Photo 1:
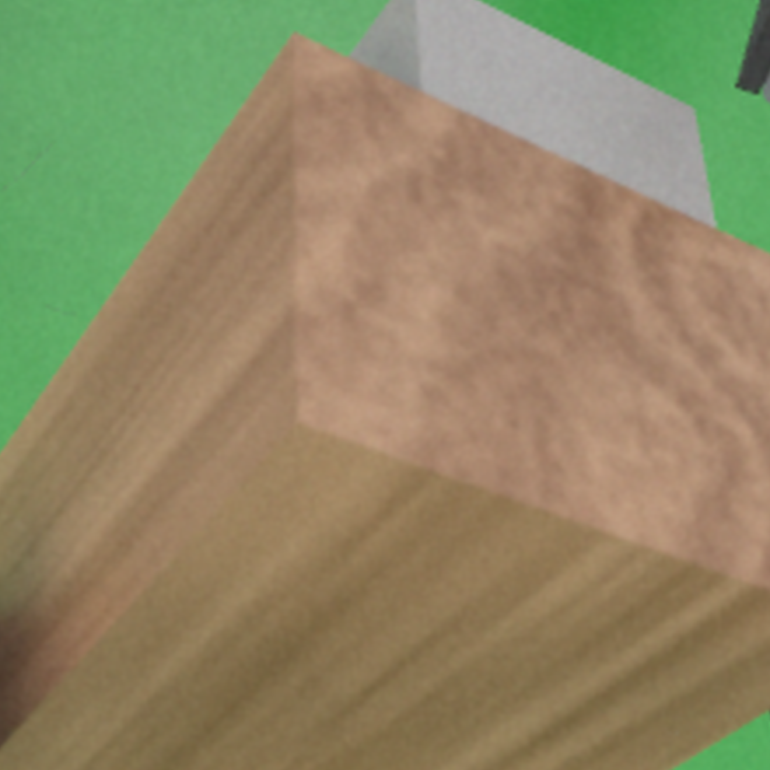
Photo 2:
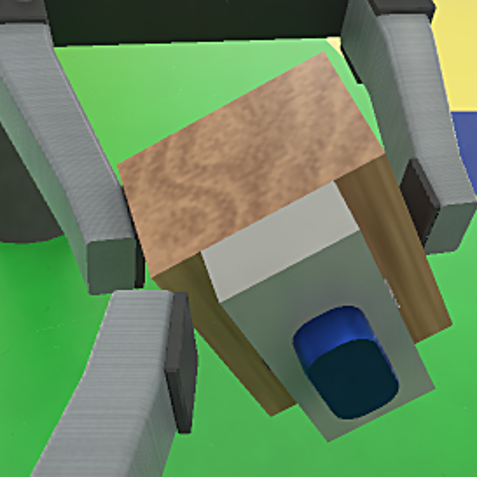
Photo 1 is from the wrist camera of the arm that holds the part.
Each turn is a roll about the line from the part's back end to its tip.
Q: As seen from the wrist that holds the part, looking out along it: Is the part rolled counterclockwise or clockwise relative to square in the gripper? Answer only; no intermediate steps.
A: Clockwise

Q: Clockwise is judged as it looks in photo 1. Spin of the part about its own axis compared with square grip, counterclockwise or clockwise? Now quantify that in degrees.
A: Clockwise, 30 degrees
